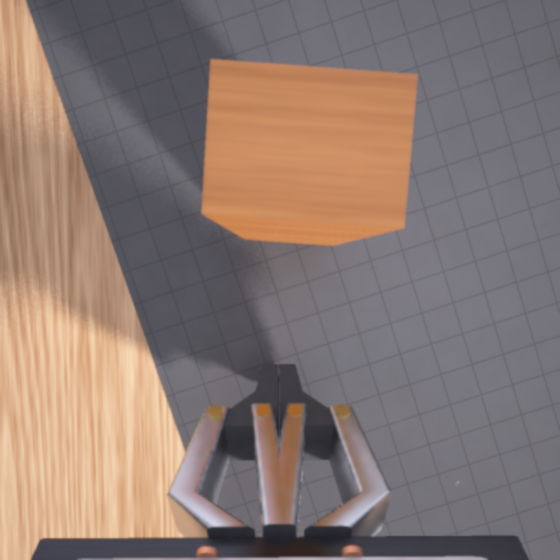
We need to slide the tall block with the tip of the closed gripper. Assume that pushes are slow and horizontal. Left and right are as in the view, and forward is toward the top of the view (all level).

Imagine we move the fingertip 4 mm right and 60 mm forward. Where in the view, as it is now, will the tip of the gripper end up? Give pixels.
(290, 227)

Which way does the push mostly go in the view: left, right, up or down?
up

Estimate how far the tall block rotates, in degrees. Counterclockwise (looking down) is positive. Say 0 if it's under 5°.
0
